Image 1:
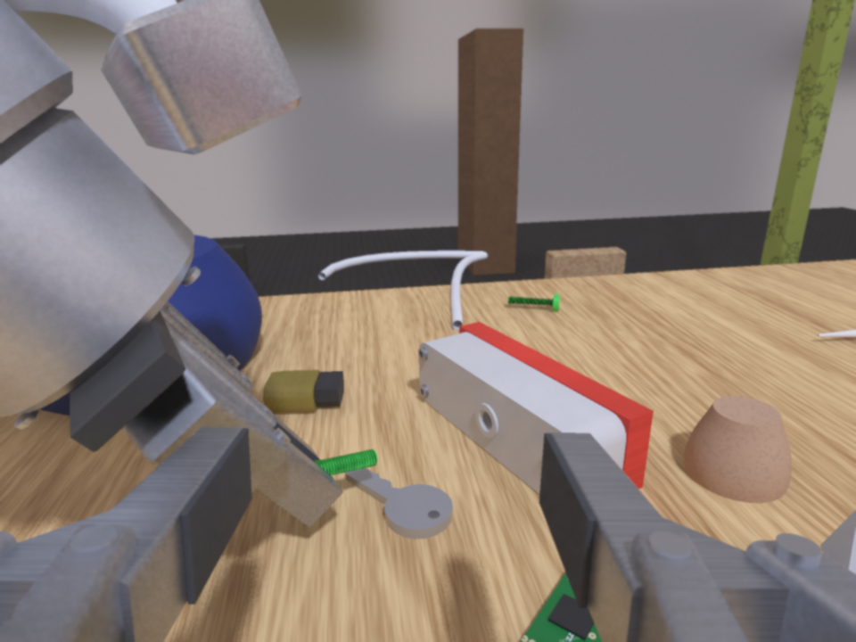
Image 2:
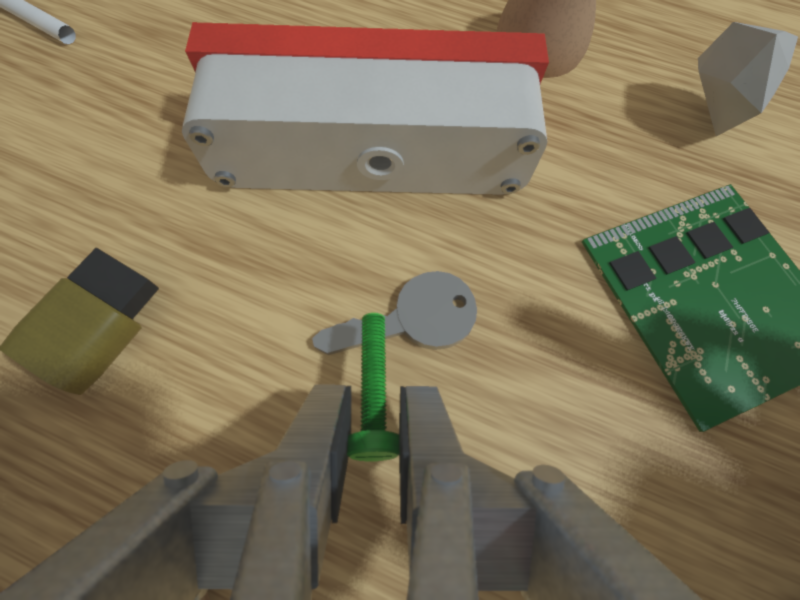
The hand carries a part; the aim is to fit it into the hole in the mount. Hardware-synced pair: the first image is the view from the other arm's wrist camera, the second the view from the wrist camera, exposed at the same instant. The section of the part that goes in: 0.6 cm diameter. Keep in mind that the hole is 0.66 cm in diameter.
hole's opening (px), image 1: (485, 420)
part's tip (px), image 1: (374, 457)
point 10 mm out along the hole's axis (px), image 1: (463, 428)
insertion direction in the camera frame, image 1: [0.86, -0.20, 0.47]
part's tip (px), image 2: (373, 317)
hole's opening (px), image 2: (380, 165)
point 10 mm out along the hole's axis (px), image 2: (379, 195)
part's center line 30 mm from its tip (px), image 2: (373, 440)
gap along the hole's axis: 47 mm
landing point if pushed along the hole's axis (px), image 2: (378, 164)
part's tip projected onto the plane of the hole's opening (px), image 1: (484, 419)
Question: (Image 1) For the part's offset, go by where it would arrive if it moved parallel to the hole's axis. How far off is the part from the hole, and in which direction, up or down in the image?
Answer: 1 mm up
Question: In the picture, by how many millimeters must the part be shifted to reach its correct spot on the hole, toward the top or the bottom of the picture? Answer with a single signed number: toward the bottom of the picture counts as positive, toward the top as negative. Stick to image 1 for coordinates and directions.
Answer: +1 mm
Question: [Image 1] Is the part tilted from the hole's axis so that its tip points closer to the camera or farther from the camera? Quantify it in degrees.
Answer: farther, 7.3 degrees
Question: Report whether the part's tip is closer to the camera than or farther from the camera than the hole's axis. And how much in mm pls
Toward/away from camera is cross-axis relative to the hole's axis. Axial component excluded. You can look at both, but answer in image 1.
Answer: 0 mm
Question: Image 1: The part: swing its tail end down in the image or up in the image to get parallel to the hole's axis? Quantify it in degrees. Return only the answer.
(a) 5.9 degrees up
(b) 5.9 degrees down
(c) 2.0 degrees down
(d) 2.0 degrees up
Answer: b
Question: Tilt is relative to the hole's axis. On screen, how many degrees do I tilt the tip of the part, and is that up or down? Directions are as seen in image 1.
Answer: 5.9°, up
